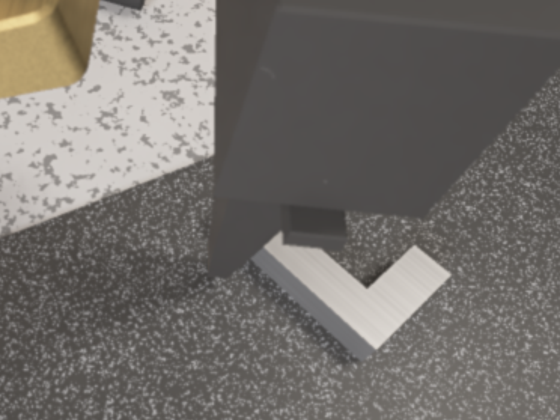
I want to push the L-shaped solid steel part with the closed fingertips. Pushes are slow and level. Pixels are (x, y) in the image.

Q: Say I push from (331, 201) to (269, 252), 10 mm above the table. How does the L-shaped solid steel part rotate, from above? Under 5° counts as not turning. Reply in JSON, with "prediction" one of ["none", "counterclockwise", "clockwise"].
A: {"prediction": "counterclockwise"}
